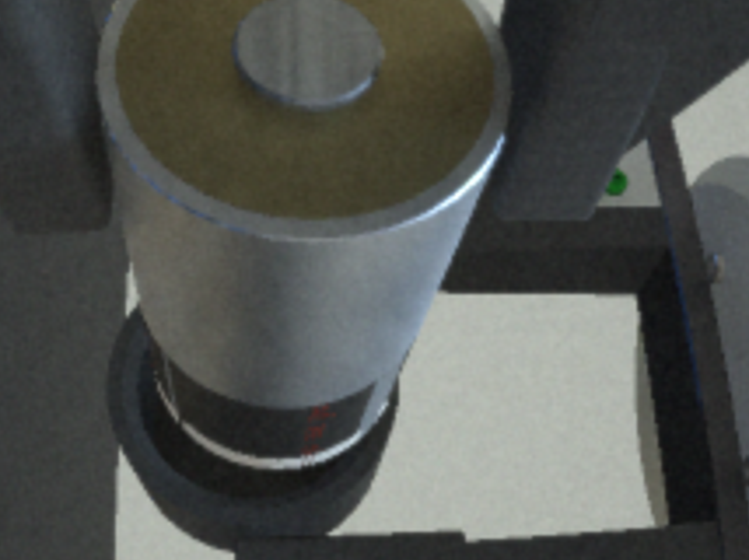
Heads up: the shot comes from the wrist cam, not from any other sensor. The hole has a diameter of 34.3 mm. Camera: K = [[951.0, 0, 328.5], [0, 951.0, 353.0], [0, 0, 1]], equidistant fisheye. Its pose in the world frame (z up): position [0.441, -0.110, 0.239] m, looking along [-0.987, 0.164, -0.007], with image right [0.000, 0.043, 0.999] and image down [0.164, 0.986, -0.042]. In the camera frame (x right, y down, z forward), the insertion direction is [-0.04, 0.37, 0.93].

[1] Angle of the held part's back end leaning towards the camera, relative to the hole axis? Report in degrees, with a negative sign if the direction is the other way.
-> 0
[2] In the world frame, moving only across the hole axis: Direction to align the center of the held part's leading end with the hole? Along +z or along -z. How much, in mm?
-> -z, 4 mm
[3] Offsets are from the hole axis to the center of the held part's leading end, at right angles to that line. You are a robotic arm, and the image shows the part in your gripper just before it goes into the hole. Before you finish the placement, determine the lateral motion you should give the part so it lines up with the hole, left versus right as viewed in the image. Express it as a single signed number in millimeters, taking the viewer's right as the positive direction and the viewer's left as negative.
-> -4 mm
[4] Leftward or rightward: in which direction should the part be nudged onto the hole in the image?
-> Leftward
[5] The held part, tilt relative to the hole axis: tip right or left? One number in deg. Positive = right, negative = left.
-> -3
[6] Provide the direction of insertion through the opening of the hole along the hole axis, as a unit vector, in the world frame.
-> [-0.86, 0.51, -0.07]
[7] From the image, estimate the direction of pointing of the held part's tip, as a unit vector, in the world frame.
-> [-0.85, 0.51, -0.11]
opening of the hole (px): (252, 380)
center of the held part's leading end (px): (275, 350)
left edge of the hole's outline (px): (135, 386)
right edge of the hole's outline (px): (369, 373)
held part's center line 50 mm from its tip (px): (298, 134)
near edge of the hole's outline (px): (258, 495)
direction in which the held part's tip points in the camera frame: [-0.09, 0.37, 0.92]
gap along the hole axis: 11 mm
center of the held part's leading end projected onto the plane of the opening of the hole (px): (276, 378)
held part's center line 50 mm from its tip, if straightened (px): (271, 136)
